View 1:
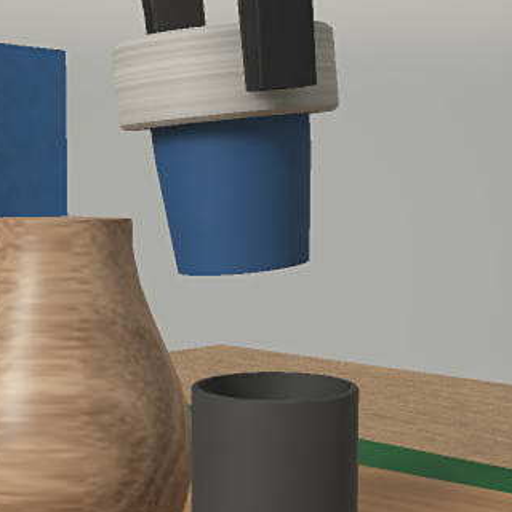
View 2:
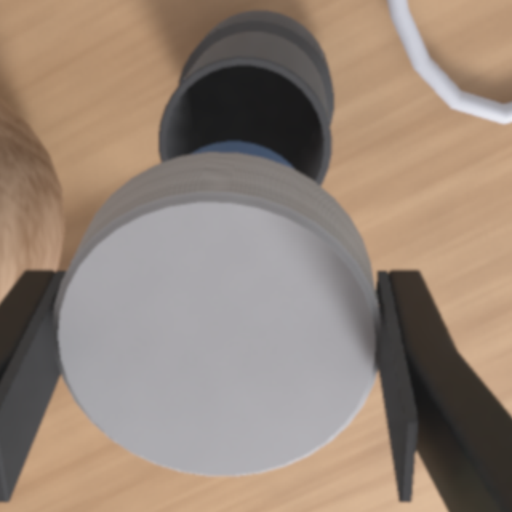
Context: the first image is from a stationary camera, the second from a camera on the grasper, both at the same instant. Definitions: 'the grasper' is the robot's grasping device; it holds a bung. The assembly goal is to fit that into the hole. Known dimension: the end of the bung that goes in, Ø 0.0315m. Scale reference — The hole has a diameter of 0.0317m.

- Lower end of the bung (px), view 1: (243, 265)
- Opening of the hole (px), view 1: (274, 385)
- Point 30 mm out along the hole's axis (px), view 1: (274, 241)
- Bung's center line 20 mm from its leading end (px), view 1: (234, 168)
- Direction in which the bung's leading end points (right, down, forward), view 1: [0.10, 0.99, 0.12]
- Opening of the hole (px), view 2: (245, 146)
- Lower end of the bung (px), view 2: (235, 214)
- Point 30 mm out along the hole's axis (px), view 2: (235, 184)
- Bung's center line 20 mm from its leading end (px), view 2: (229, 263)
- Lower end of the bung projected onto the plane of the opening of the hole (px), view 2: (243, 179)
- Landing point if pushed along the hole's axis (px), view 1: (243, 387)

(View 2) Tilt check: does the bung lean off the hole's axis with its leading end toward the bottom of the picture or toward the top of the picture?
Up

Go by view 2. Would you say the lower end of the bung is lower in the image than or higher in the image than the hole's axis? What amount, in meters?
0.0068 m lower

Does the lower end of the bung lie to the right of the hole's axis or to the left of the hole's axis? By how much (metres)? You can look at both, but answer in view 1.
0.0064 m left

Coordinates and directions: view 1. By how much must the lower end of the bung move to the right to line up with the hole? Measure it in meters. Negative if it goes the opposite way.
0.0064
